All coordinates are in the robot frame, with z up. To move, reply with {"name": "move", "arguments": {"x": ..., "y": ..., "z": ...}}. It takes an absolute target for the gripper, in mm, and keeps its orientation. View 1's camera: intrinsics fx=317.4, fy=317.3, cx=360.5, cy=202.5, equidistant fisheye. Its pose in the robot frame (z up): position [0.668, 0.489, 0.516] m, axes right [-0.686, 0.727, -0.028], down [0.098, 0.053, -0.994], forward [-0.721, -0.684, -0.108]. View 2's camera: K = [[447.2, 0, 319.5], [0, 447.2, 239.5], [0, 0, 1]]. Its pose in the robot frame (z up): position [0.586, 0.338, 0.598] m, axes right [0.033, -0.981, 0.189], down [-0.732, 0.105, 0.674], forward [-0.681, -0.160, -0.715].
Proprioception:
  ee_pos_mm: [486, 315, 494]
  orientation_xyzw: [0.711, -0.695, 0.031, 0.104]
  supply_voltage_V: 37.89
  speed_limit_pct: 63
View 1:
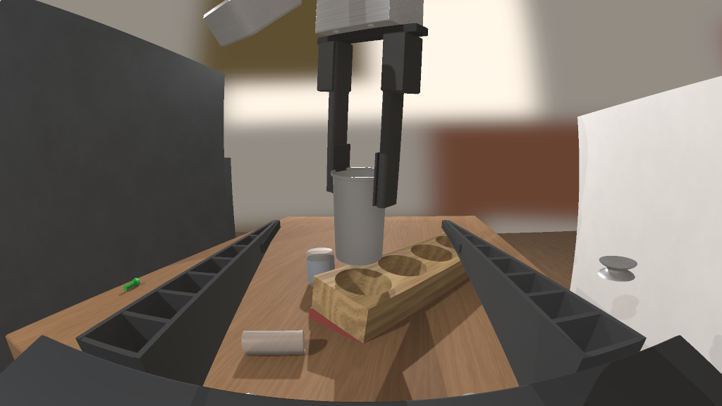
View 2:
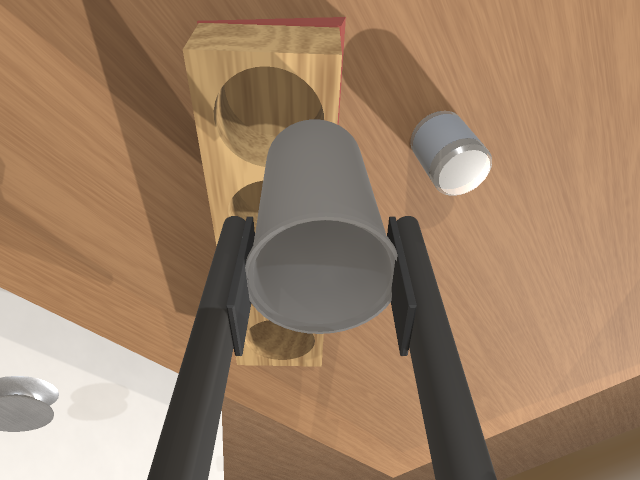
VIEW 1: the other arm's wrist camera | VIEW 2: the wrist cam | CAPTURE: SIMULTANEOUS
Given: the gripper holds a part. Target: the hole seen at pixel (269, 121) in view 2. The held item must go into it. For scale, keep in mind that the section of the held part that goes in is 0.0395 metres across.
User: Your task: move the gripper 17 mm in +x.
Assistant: {"name": "move", "arguments": {"x": 503, "y": 315, "z": 494}}

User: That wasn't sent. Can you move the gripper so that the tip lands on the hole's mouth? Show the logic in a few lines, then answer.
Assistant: Now at [486, 315, 494]
Move by [12, 16, -16]
x: 486 + 12 = 498
y: 315 + 16 = 331
z: 494 - 16 = 478
Final answer: {"name": "move", "arguments": {"x": 498, "y": 331, "z": 478}}
